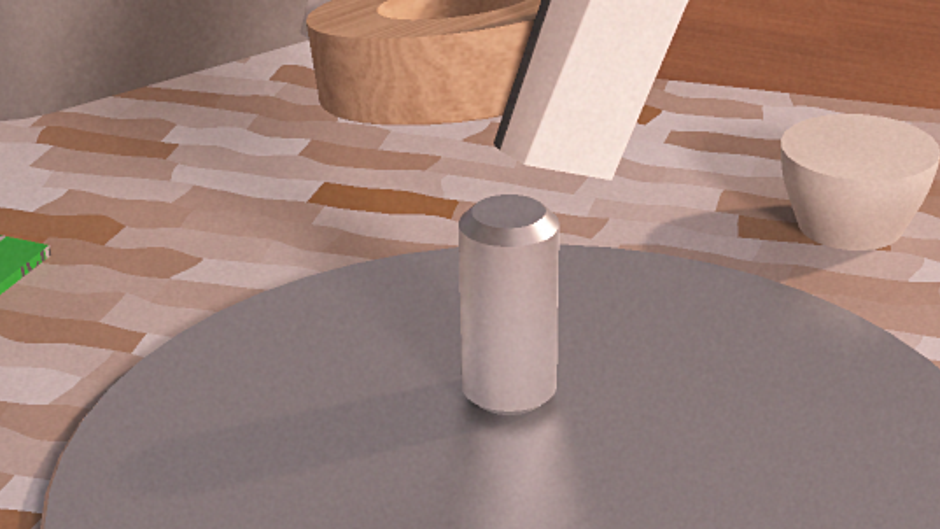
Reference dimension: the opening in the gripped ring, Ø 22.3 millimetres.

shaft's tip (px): x=508, y=211
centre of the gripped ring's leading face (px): x=467, y=82
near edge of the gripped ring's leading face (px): x=463, y=122
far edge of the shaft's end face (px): x=508, y=194
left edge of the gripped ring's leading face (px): x=320, y=99
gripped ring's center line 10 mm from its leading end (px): x=458, y=10
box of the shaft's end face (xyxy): [471, 194, 545, 228]
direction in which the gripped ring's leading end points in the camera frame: [0.12, 0.89, 0.44]
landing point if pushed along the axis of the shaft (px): x=469, y=224
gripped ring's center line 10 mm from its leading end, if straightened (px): x=466, y=13
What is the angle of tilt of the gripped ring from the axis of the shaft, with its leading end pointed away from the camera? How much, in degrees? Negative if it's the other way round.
-9
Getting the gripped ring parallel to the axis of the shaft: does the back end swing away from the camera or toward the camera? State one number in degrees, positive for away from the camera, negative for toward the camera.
-9
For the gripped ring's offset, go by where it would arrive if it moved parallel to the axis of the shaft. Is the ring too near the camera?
Yes
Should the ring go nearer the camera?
No
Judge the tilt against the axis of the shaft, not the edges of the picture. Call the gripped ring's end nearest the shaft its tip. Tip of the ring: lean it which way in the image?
Left
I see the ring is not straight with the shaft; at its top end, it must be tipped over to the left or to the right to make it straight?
It must be tipped to the right.
